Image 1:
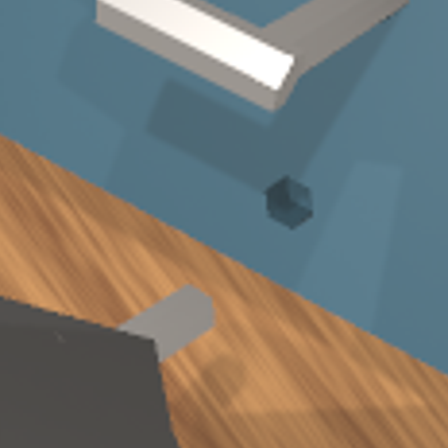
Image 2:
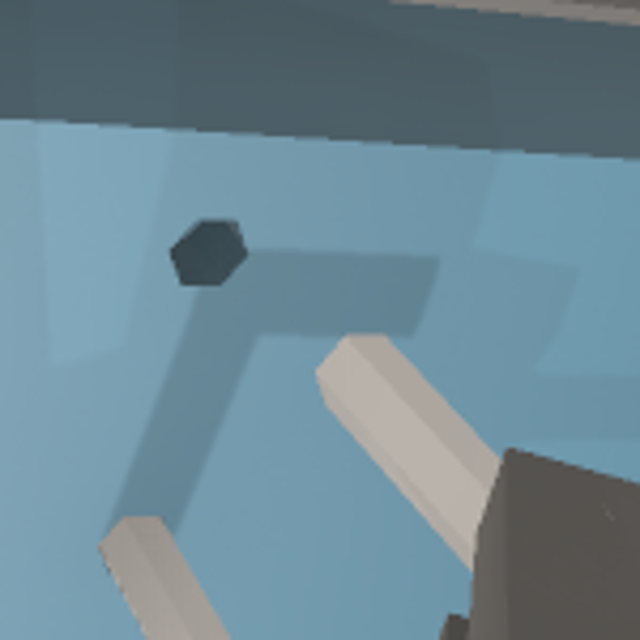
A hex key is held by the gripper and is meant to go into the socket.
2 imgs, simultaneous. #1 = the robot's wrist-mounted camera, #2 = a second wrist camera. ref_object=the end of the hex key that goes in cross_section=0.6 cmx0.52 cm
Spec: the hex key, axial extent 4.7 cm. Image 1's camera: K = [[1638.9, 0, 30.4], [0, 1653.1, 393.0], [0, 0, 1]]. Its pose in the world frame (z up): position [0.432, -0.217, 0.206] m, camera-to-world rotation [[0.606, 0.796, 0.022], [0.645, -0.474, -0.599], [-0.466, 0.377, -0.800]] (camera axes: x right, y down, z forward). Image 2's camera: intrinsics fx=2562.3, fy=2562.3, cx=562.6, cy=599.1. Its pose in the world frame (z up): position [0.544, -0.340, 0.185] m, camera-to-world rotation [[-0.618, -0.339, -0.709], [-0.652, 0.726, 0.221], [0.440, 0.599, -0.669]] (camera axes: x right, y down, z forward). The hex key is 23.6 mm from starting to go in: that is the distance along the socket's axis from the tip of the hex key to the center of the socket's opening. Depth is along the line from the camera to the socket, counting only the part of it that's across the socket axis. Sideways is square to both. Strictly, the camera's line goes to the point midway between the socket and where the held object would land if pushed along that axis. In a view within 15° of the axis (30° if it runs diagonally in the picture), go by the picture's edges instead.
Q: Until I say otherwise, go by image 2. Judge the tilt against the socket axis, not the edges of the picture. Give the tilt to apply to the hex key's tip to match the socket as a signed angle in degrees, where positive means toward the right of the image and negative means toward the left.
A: +5°

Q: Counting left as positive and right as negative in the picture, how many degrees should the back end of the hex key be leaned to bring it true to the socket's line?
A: 5°

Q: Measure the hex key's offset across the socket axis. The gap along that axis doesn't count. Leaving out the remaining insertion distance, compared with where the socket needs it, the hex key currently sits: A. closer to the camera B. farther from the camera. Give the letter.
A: A

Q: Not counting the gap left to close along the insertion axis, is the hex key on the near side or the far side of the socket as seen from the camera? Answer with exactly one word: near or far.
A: near

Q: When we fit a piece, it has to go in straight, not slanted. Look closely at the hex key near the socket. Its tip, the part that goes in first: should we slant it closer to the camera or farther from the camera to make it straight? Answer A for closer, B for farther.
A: B
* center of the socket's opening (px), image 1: (289, 202)
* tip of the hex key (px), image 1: (193, 310)
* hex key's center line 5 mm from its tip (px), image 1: (170, 324)
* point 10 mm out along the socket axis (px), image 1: (258, 229)
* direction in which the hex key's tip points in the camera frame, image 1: [0.55, -0.34, 0.76]
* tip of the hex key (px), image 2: (352, 366)
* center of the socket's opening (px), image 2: (209, 252)
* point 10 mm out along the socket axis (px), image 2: (258, 325)
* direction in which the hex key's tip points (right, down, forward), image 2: [-0.52, -0.58, 0.62]
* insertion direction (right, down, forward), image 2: [-0.44, -0.60, 0.67]
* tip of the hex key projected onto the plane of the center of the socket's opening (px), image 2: (225, 189)
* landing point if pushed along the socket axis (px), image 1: (271, 241)

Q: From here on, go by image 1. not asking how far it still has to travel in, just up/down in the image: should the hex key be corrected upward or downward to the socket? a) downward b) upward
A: b

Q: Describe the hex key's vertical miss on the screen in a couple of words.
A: Too far down

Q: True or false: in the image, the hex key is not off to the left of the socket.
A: False
